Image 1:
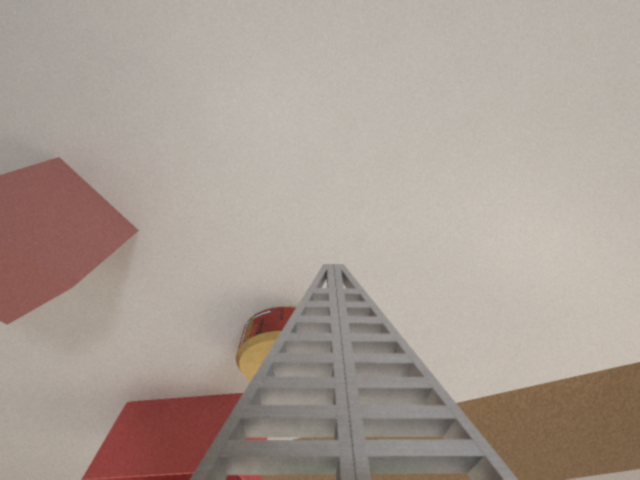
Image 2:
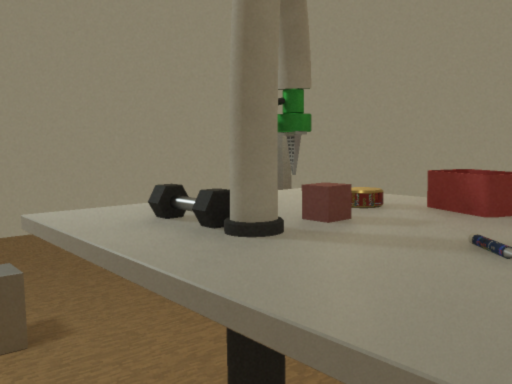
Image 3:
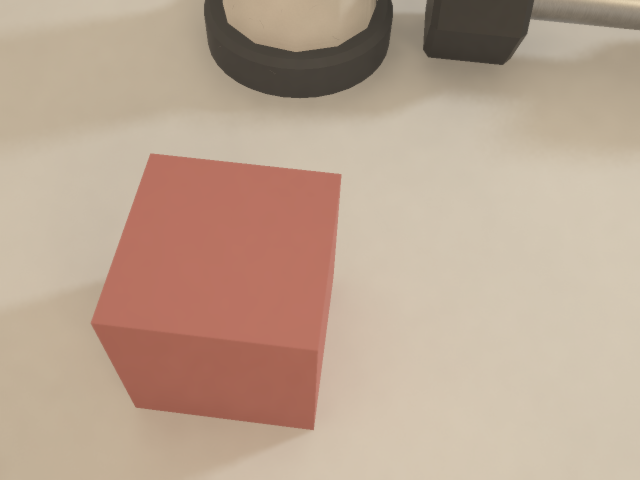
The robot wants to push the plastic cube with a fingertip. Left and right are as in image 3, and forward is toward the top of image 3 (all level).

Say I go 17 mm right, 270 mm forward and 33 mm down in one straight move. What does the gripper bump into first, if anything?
The dumbbell
